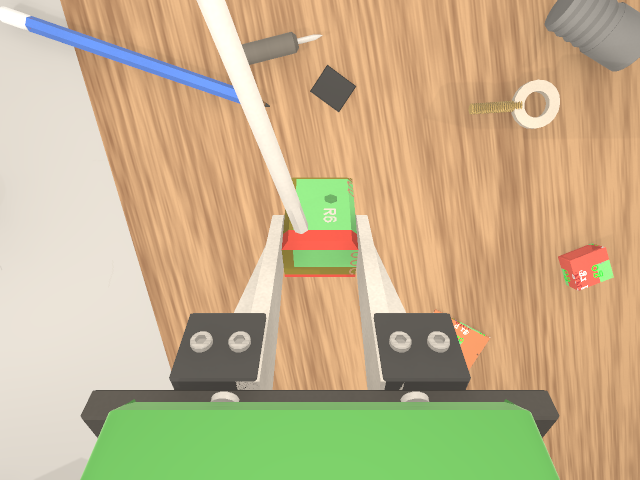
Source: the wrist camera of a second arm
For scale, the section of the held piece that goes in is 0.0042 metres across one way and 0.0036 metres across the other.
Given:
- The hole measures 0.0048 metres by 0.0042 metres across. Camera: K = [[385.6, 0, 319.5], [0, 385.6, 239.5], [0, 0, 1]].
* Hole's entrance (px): (330, 198)
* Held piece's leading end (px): (301, 228)
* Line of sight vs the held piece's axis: 42°
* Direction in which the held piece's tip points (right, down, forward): [0.21, 0.60, 0.78]
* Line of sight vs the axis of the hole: 47°
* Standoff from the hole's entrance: 11.3 mm
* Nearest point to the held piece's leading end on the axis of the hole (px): (331, 172)
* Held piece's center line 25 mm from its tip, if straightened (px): (298, 153)
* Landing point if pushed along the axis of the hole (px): (303, 254)
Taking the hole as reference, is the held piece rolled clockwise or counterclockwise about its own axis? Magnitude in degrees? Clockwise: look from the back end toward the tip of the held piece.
Unclear from this view: somewhere between 9° clockwise and 19° counterclockwise. I'd look again from closer, or from another side.
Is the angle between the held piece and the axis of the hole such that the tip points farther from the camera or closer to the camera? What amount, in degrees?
4° farther
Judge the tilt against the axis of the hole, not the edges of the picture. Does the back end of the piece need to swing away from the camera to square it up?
Yes
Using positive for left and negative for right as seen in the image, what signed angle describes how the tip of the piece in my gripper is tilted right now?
-12°
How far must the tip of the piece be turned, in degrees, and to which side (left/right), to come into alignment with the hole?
12 degrees, left
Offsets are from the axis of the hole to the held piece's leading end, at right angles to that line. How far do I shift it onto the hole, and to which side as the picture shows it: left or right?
8.8 mm to the right
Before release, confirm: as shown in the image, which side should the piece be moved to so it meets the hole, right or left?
Right
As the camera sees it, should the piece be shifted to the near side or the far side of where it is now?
the far side
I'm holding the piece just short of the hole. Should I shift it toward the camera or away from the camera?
I should shift it away from the camera.
